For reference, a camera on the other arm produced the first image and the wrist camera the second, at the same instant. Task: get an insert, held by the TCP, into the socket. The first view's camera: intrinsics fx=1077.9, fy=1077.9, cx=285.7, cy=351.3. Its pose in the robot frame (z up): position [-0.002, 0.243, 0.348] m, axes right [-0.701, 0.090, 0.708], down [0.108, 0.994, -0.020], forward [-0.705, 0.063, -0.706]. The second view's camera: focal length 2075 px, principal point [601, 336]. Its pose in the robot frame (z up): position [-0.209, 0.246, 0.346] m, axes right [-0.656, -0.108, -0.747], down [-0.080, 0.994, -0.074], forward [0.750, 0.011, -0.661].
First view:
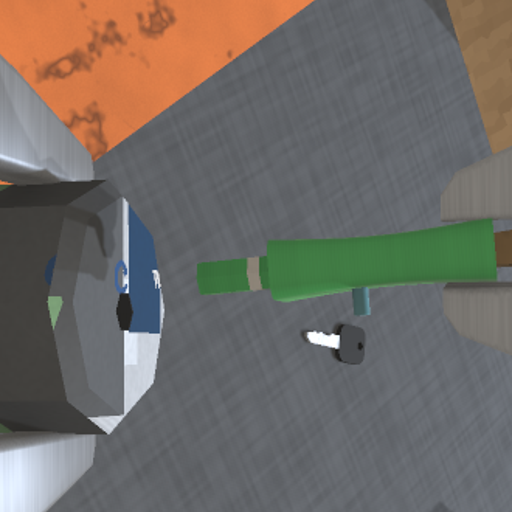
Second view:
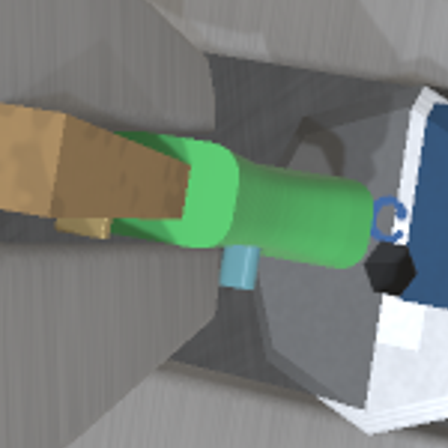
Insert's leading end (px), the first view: [200, 279]
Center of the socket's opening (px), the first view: [124, 311]
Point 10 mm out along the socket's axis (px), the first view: [209, 310]
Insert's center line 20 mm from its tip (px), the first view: [383, 261]
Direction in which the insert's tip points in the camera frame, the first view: [-0.98, 0.08, 0.18]
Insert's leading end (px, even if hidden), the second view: [343, 225]
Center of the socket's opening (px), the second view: [390, 268]
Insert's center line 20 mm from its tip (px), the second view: [232, 202]
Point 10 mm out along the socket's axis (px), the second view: [332, 270]
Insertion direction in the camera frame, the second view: [0.33, -0.04, 0.94]
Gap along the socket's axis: 9.0 mm
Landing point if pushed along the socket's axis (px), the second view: [395, 226]
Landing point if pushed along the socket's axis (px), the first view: [124, 281]

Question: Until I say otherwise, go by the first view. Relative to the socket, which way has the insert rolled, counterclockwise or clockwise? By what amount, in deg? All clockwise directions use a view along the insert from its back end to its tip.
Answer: 1° counterclockwise

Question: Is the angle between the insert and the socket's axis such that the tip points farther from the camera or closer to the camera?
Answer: Closer

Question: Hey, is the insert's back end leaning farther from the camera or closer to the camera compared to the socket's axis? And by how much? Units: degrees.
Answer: 5° farther

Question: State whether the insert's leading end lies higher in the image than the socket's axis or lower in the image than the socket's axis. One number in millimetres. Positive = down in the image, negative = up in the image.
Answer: -3.4

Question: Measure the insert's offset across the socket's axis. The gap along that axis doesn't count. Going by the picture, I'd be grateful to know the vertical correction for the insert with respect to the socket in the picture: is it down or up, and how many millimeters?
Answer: Down, 3.4 mm

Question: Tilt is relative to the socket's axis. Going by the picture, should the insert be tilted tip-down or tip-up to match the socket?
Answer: tip-up

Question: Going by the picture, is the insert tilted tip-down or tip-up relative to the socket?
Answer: tip-down
